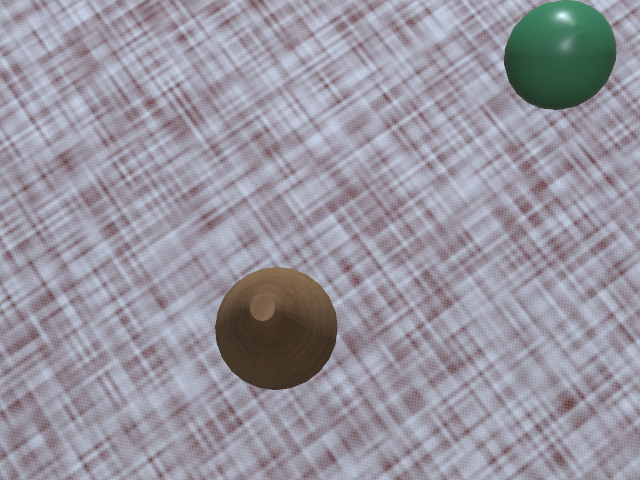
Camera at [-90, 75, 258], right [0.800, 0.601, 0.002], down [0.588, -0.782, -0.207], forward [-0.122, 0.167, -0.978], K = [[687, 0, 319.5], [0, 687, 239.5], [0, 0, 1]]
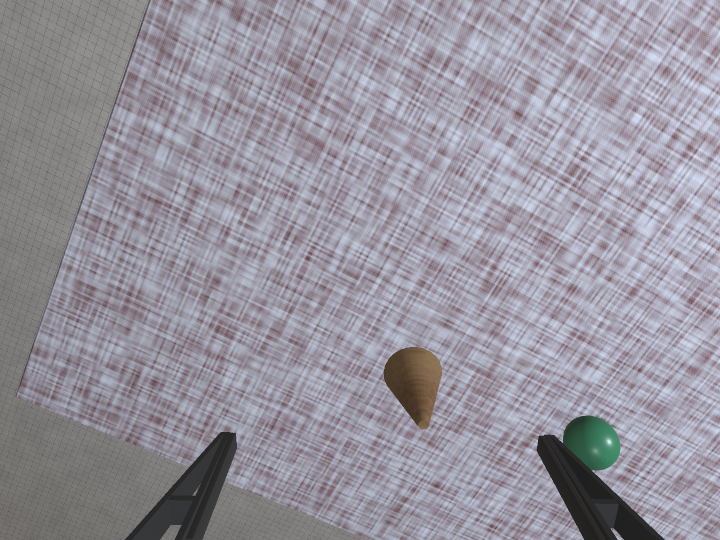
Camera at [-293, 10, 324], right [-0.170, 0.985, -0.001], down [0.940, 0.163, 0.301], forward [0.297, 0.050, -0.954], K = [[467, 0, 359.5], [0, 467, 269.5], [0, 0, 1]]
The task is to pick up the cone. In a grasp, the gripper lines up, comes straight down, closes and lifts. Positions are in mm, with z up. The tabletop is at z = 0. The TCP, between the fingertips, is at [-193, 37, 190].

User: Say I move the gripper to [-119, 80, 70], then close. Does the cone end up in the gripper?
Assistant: No

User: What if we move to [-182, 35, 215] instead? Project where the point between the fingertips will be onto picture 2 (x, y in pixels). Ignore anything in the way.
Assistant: [379, 527]

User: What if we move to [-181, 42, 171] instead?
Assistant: [392, 436]

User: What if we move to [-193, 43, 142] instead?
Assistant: [395, 372]

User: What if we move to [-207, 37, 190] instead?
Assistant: [395, 405]
